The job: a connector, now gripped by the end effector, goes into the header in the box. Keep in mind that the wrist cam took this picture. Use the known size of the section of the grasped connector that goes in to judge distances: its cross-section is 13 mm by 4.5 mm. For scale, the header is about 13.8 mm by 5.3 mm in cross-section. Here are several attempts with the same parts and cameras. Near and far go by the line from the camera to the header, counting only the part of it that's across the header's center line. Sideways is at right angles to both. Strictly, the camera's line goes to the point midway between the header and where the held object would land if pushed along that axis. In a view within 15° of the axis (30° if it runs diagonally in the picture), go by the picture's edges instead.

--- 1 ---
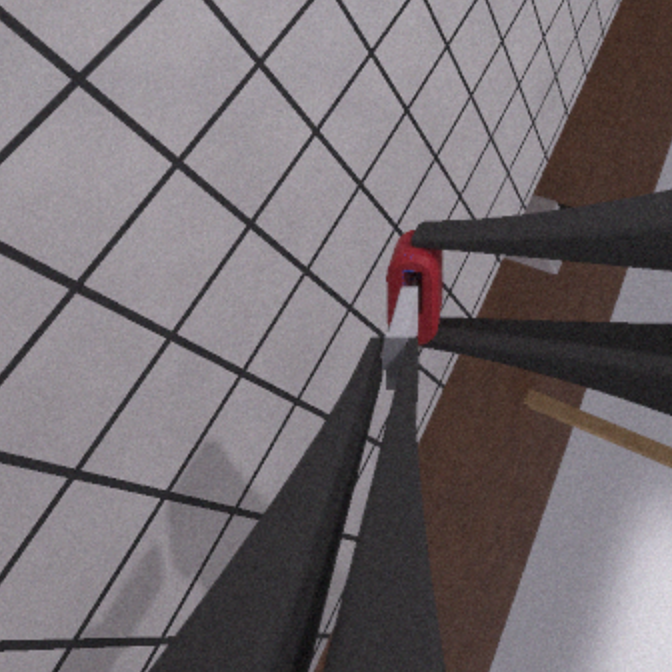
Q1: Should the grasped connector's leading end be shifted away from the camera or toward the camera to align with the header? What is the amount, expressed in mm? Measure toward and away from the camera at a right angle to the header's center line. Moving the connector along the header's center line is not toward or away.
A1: 0.0 mm
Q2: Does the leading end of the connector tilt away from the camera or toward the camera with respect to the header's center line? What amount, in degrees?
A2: 0°

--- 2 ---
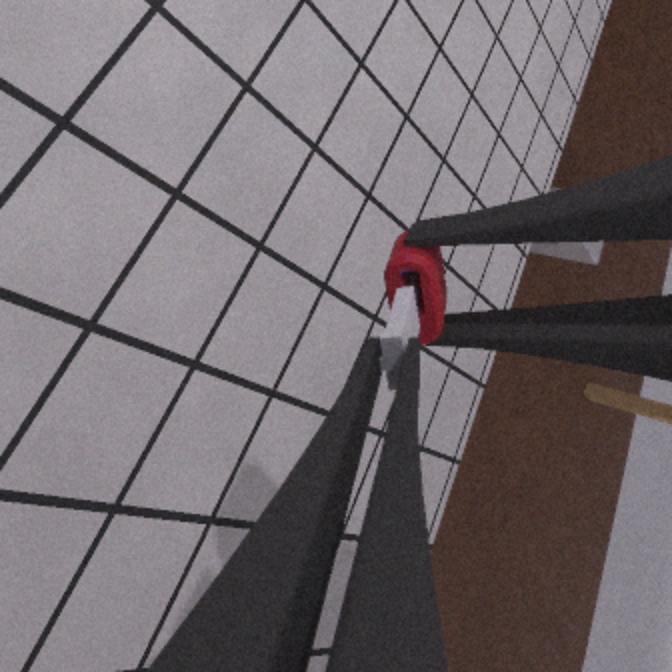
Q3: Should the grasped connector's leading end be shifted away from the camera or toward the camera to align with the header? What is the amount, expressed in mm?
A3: toward, 0.3 mm
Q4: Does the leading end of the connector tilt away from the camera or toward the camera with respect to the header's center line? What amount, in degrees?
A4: 0°

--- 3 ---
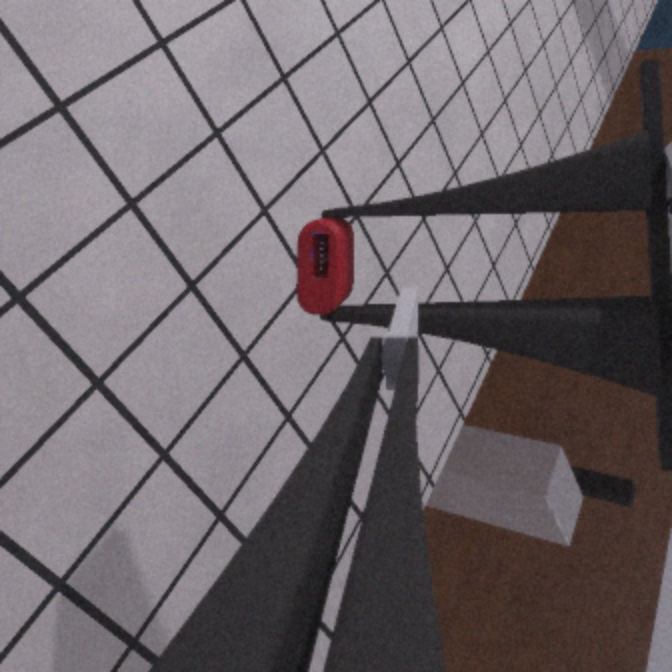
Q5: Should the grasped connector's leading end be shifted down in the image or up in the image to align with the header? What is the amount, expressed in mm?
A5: up, 9.7 mm
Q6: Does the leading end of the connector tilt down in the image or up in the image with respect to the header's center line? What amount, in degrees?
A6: up, 22°

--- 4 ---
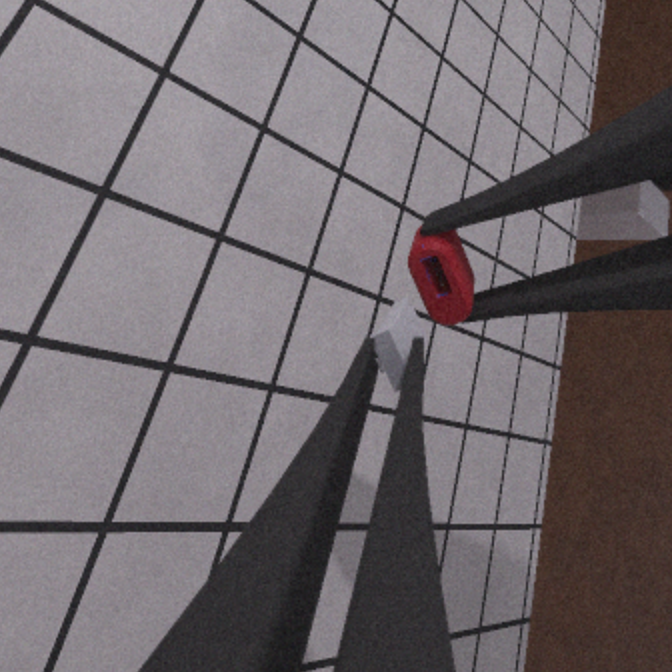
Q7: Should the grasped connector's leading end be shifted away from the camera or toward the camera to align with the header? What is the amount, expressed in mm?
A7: toward, 1.2 mm
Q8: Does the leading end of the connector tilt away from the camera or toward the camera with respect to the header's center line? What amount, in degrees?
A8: away, 11°

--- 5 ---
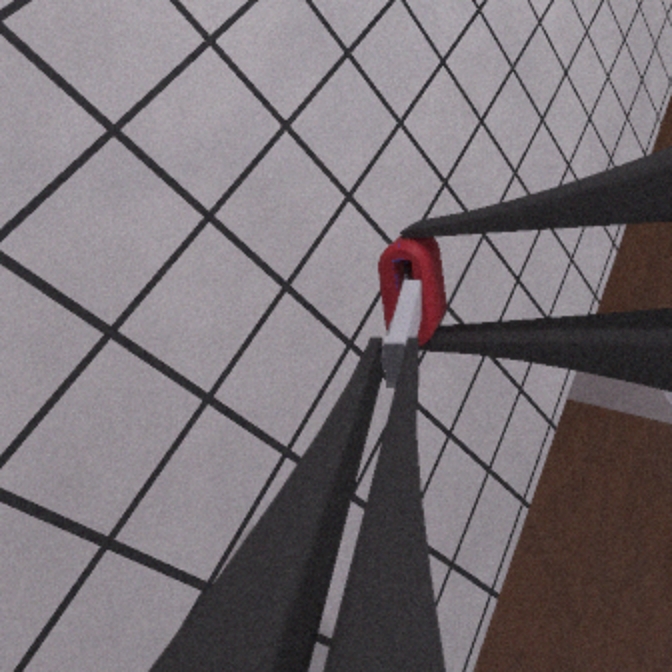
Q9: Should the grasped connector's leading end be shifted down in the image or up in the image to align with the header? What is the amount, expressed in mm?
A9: up, 1.6 mm
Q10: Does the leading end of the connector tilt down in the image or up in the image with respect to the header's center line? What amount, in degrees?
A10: up, 22°

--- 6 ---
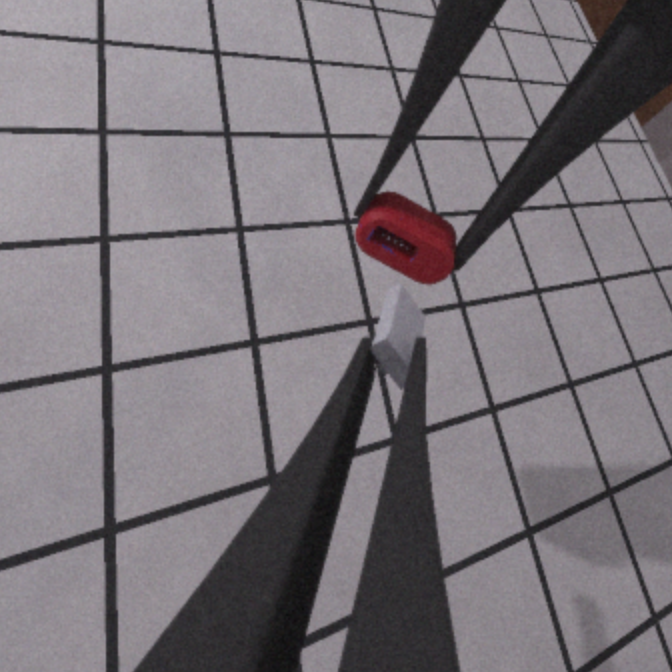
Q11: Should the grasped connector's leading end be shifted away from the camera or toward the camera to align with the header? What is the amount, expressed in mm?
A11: toward, 11.5 mm
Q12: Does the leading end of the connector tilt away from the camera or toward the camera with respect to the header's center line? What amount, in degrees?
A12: toward, 6°

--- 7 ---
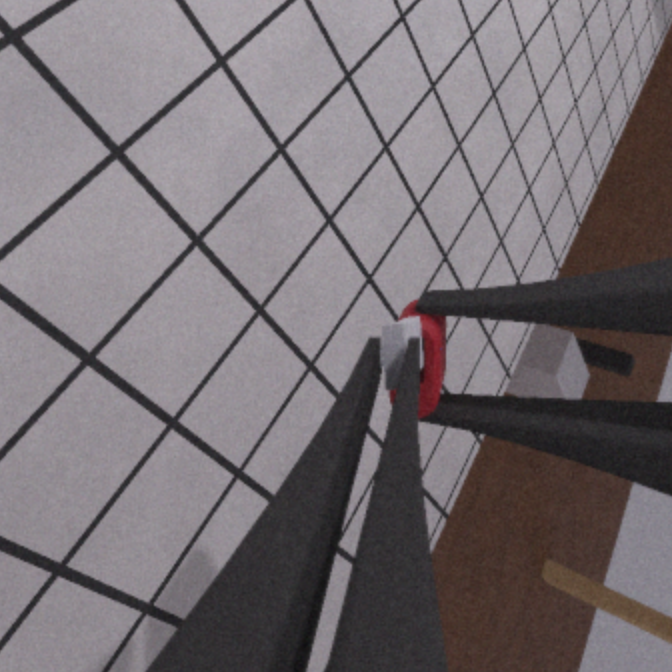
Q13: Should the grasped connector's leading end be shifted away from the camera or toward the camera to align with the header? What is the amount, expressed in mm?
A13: away, 9.4 mm
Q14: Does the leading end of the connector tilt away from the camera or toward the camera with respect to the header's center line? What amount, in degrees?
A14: away, 15°

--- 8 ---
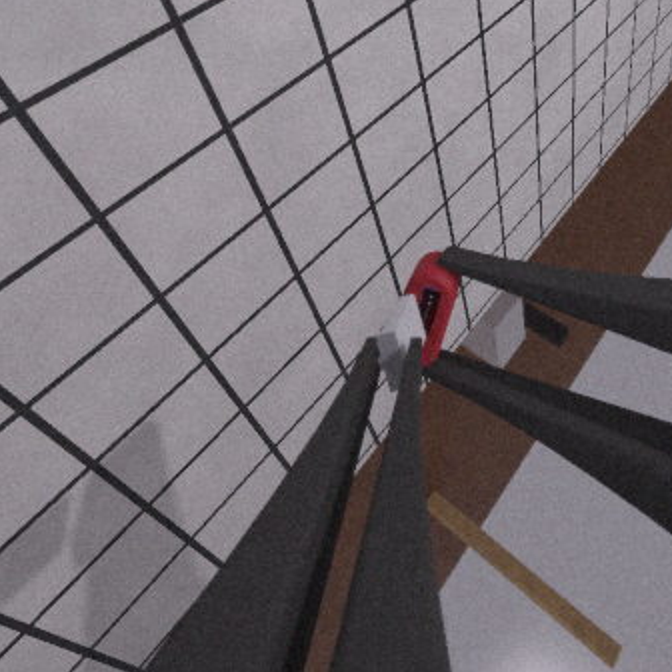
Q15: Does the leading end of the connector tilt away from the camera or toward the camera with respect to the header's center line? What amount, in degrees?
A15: away, 1°
